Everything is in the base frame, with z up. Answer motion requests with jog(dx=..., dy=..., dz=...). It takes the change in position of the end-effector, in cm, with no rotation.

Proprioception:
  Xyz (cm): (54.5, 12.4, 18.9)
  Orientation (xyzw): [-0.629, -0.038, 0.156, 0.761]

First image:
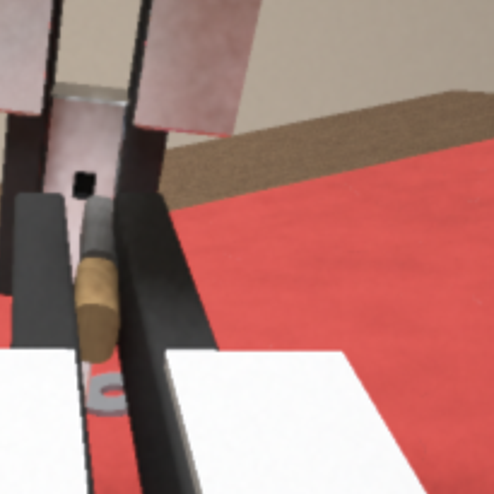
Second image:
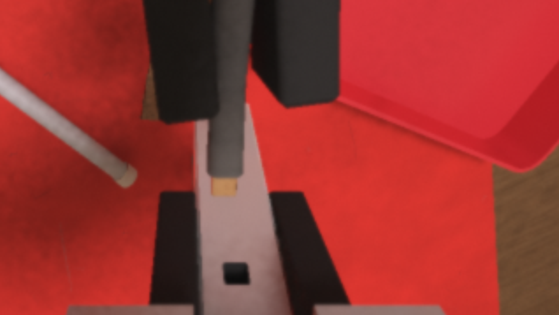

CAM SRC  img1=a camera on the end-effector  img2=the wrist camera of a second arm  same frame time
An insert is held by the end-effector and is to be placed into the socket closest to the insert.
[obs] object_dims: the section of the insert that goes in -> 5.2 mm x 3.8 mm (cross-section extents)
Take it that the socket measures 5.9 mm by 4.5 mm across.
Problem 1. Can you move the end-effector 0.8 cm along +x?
jog(dx=0.8, dy=0.0, dz=0.0)
